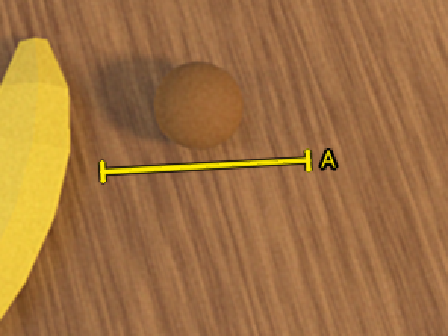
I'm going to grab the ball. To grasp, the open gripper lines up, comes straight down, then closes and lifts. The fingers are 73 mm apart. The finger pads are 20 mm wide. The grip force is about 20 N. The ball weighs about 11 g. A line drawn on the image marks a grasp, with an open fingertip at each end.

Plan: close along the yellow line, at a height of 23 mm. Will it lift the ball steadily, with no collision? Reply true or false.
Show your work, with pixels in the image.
Open fingertips: [102, 171] and [308, 160]
Way in: clear.
The fingers overlap it by 2 mm from their tips.
They meet a corner or a slope.
That's too steep for friction to hold.
Answer: false
